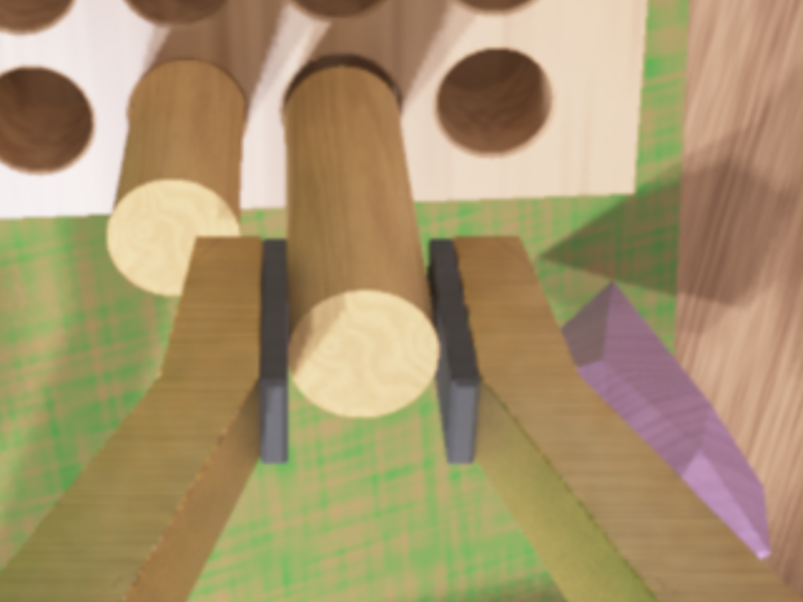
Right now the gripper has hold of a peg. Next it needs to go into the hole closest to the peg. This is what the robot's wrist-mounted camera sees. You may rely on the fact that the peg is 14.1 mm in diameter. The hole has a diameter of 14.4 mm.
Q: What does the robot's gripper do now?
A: It's lined up and straight, so slide it straight in.

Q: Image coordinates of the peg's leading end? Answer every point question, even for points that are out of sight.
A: [341, 120]

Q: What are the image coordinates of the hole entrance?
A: [341, 108]

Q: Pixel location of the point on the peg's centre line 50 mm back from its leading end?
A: [362, 344]

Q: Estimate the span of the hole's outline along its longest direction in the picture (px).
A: 116 px

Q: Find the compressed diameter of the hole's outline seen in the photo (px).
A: 105 px

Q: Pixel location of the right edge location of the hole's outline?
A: [399, 104]

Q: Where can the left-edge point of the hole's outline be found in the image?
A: [283, 113]

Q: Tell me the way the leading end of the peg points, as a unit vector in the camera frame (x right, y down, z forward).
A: [-0.01, -0.49, 0.87]

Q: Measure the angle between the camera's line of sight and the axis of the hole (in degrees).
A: 24.7°

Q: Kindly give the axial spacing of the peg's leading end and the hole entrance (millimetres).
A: 3.5 mm

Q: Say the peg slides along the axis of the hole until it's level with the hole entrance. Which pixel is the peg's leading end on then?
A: [340, 108]
